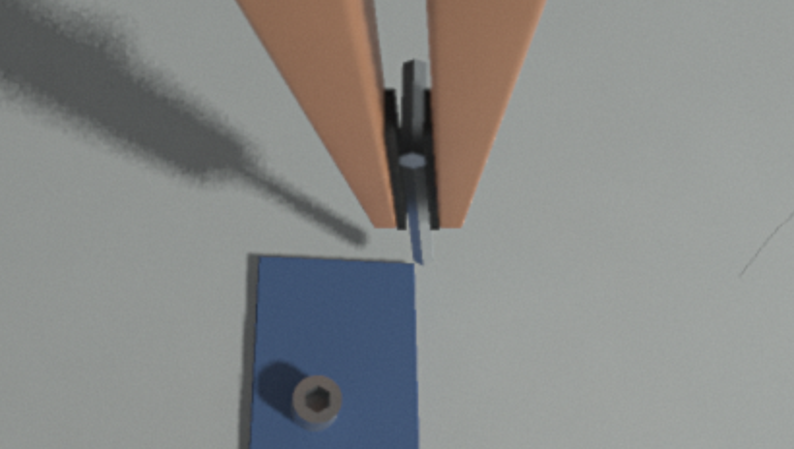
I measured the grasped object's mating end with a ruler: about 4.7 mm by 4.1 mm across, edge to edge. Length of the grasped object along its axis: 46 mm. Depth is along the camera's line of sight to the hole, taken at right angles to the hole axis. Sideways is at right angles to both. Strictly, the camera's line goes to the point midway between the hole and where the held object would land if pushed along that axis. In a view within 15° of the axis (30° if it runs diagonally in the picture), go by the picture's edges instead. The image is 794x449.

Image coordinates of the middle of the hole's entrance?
[317, 399]

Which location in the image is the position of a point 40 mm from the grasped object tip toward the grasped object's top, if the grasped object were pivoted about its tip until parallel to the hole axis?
[470, 160]

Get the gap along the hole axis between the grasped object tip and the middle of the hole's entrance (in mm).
2.0 mm

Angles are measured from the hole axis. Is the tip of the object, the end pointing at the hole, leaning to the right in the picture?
Yes

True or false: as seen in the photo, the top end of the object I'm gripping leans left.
True

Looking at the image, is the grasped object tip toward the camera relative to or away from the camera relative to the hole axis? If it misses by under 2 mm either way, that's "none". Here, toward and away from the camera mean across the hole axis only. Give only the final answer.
away

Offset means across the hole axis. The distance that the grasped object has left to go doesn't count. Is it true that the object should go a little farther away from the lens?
No

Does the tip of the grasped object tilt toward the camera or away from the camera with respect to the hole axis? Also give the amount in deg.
away, 5°

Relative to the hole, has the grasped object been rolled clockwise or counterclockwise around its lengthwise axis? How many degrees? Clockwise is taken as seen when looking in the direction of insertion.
clockwise, 3°

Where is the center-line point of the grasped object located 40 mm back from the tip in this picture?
[414, 159]

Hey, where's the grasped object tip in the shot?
[423, 256]

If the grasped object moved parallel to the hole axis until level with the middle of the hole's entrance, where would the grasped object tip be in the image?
[421, 260]

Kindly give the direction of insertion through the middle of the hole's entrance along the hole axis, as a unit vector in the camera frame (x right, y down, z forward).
[-0.23, 0.42, 0.88]

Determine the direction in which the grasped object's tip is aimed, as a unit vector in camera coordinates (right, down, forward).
[0.00, 0.42, 0.91]
